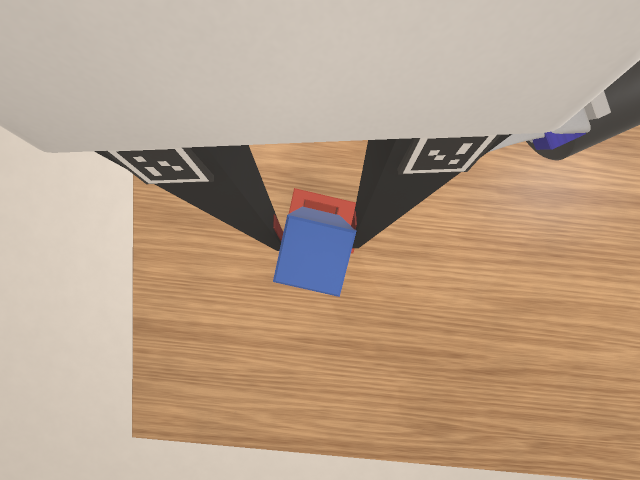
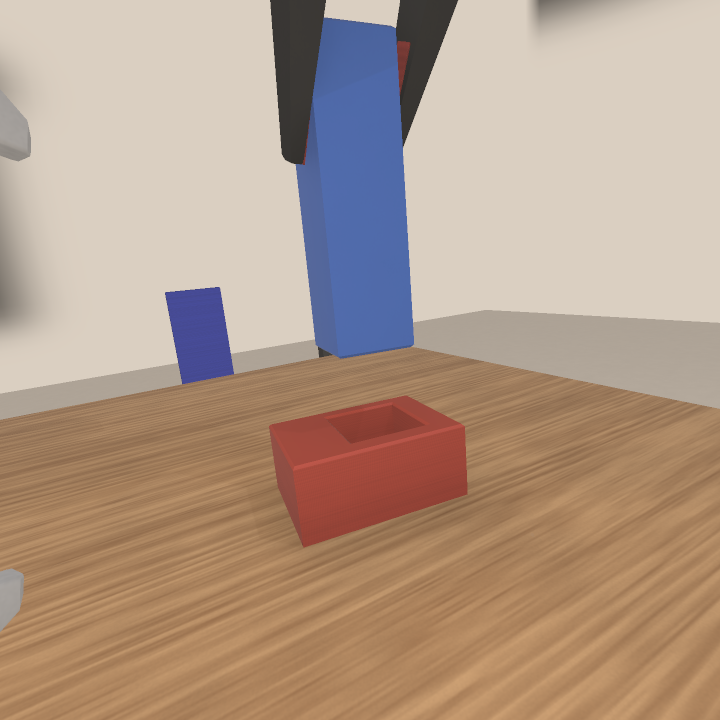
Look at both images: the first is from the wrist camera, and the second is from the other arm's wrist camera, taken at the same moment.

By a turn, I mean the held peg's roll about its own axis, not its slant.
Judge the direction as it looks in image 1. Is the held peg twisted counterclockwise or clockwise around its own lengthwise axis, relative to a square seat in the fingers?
clockwise
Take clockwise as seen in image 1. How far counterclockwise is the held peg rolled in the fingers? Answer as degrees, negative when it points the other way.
-15
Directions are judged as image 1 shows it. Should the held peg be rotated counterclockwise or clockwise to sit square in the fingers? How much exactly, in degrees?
15 degrees counterclockwise
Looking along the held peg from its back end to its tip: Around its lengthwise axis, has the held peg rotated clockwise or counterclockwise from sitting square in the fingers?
clockwise
